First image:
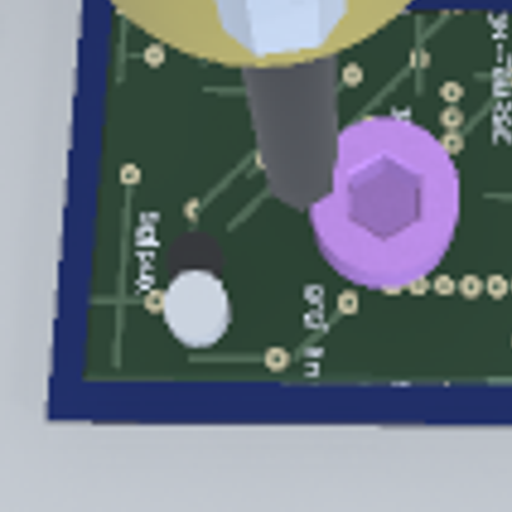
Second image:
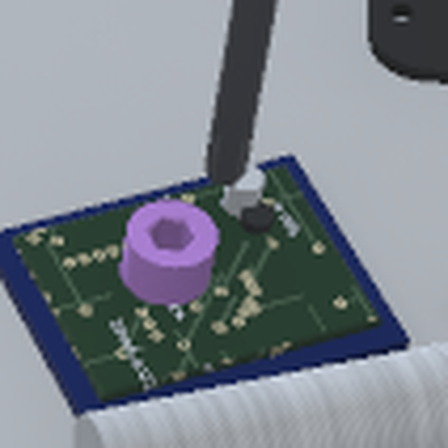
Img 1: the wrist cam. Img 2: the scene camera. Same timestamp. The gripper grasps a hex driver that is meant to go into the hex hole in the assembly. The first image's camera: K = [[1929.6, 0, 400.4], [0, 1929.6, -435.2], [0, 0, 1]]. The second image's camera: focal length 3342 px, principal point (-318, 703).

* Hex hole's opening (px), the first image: (384, 194)
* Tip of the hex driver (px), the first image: (302, 174)
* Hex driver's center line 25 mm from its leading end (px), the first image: (295, 117)
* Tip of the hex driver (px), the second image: (224, 173)
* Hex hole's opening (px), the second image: (172, 233)
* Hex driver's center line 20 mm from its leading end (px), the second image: (241, 78)
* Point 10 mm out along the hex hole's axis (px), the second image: (180, 189)
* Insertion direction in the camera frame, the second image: [-0.01, 0.57, 0.82]
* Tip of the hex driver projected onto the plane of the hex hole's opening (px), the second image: (215, 220)
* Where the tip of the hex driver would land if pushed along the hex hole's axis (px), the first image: (304, 197)
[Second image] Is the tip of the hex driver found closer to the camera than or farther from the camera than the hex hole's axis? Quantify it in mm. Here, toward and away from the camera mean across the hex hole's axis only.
4.3 mm farther
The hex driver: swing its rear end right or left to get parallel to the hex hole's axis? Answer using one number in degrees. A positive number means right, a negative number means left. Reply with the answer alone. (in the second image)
1
